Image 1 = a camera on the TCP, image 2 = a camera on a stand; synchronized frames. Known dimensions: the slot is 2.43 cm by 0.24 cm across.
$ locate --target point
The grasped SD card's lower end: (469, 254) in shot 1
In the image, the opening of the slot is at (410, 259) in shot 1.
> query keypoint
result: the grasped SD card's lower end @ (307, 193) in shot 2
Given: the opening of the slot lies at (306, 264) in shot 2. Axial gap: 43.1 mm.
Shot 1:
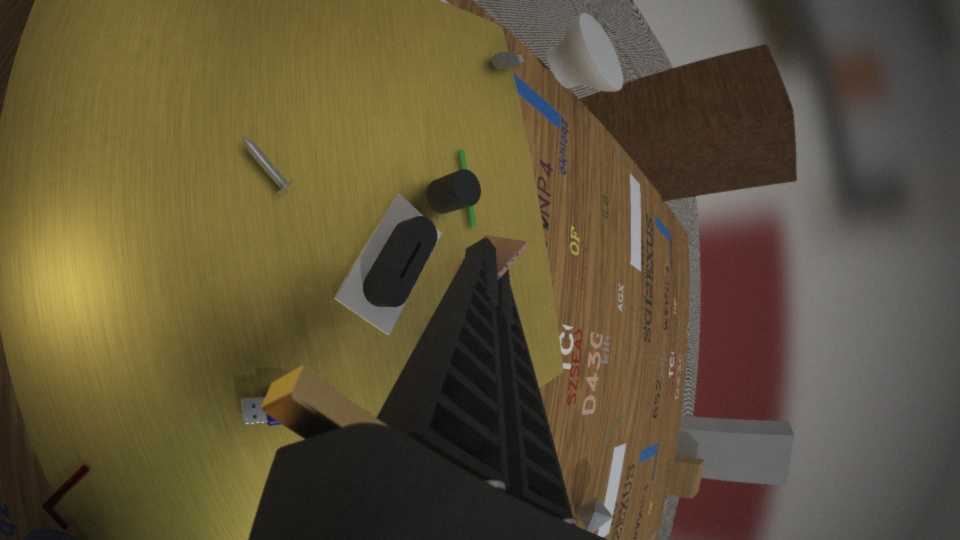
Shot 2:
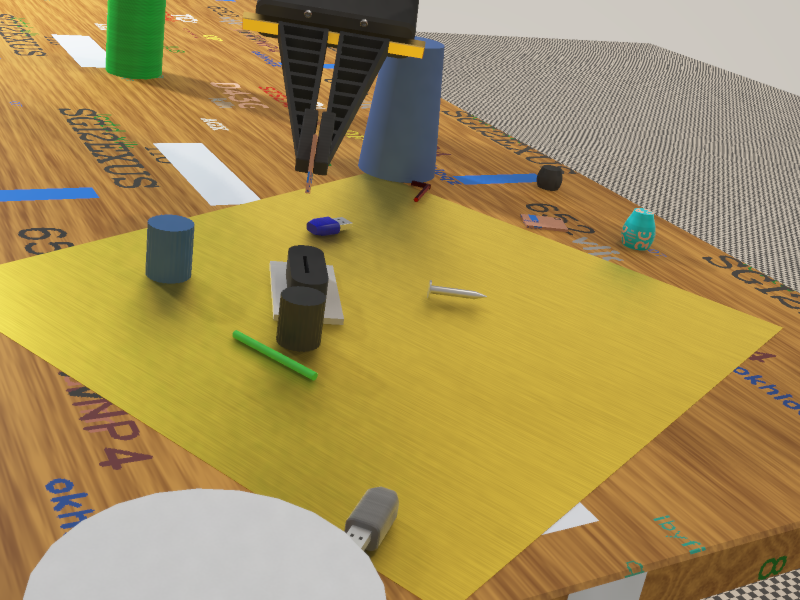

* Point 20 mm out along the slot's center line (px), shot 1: (433, 256)

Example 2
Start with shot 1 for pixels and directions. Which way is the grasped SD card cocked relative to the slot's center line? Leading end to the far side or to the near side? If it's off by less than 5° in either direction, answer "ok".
Far side

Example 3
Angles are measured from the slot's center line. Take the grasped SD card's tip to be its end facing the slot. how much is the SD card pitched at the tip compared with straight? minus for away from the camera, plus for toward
-16°
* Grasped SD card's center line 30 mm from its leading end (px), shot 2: (315, 139)

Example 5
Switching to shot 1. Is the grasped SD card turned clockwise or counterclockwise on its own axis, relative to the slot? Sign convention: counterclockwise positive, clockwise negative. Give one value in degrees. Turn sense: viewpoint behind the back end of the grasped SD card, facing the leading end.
-8
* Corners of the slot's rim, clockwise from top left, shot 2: (302, 255), (306, 256), (309, 273), (305, 272)
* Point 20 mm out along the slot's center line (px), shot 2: (309, 232)
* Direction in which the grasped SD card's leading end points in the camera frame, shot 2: [-0.15, 0.98, 0.09]
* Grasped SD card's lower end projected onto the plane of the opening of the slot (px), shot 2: (299, 264)

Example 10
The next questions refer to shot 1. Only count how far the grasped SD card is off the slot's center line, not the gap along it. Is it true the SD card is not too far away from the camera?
No

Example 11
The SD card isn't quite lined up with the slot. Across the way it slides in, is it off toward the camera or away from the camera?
away
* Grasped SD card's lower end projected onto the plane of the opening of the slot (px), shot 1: (416, 262)
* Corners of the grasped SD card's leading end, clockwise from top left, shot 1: (485, 234), (487, 238), (453, 274), (451, 271)
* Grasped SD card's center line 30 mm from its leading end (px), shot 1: (506, 263)
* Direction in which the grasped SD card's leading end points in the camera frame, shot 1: [-0.51, -0.16, 0.85]

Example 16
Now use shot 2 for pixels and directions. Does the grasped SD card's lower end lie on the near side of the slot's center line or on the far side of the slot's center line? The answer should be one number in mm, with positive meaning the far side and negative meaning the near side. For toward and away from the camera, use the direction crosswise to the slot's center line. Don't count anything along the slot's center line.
-1.2
